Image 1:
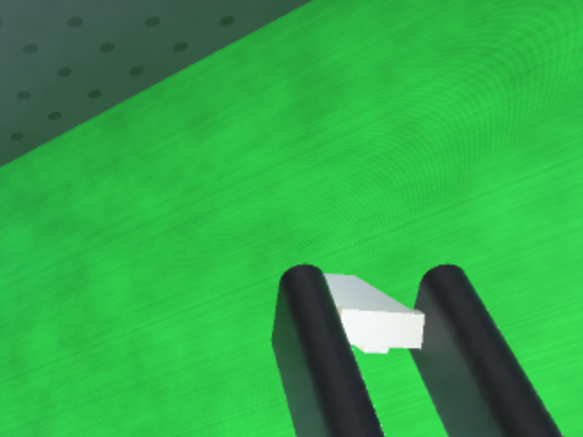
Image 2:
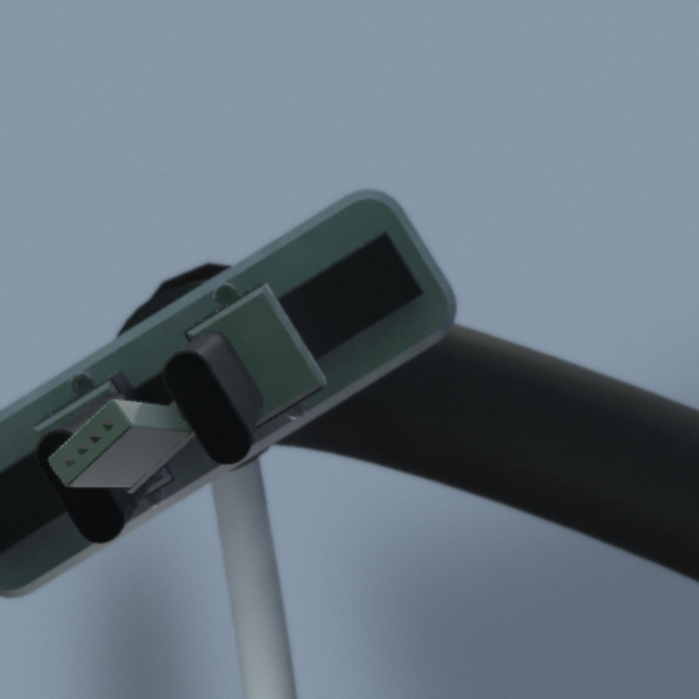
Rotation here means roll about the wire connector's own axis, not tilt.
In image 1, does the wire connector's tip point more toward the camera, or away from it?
Away
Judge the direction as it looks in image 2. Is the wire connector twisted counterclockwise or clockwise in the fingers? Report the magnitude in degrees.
Counterclockwise, 8 deg
